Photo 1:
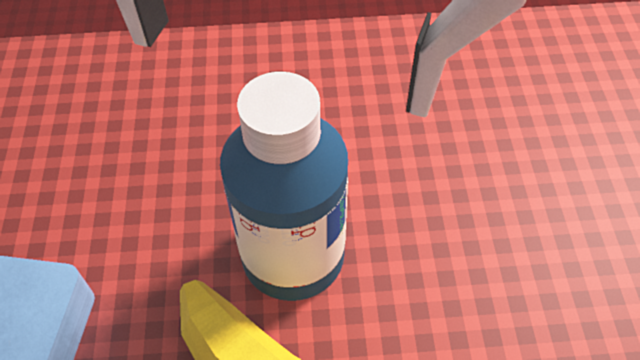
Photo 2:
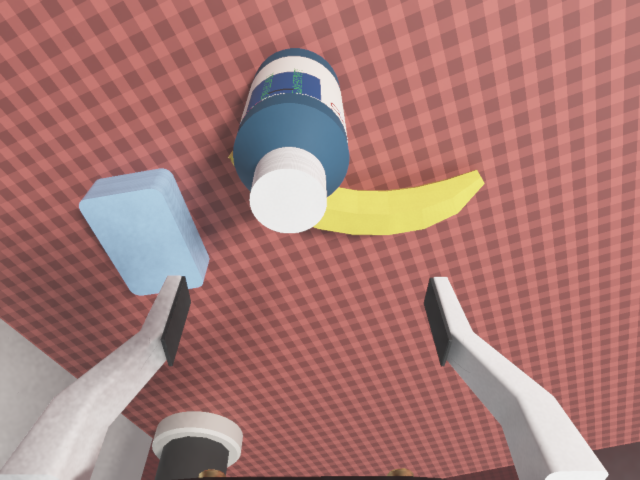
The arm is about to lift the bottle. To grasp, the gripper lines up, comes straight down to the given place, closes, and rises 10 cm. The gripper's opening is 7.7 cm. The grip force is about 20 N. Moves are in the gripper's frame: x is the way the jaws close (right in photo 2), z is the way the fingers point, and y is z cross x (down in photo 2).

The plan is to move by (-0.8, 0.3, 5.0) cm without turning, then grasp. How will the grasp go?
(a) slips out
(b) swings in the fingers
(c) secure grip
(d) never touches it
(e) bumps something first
a

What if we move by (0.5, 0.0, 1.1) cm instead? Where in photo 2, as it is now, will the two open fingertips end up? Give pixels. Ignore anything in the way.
(210, 266) and (434, 267)

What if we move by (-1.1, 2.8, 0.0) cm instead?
(171, 344) and (384, 345)

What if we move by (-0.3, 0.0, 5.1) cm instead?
(208, 202) and (394, 203)

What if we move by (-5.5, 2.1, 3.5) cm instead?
(79, 265) and (268, 266)

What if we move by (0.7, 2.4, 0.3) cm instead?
(221, 330) and (433, 330)

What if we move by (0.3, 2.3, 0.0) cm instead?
(207, 336) and (422, 336)

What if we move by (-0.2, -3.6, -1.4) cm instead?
(144, 222) and (453, 225)

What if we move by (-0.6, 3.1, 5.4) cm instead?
(211, 254) and (378, 255)
